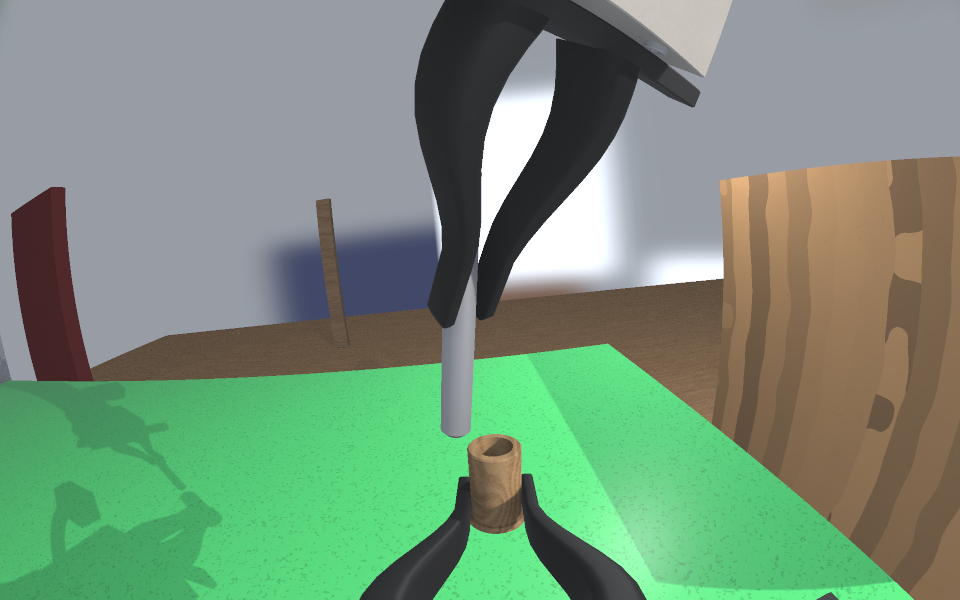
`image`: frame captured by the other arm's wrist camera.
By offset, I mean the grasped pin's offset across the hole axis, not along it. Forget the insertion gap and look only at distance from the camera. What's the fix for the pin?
Move it toward the camera.
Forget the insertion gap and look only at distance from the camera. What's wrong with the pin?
Too far from the camera.
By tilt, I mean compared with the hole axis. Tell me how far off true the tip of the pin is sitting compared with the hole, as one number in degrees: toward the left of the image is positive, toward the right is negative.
6°
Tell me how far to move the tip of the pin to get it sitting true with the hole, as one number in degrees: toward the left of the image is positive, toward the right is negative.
-6°
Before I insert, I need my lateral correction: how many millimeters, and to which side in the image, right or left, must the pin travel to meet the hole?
10.1 mm, right
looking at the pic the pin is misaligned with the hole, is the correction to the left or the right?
to the right
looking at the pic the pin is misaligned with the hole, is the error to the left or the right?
to the left
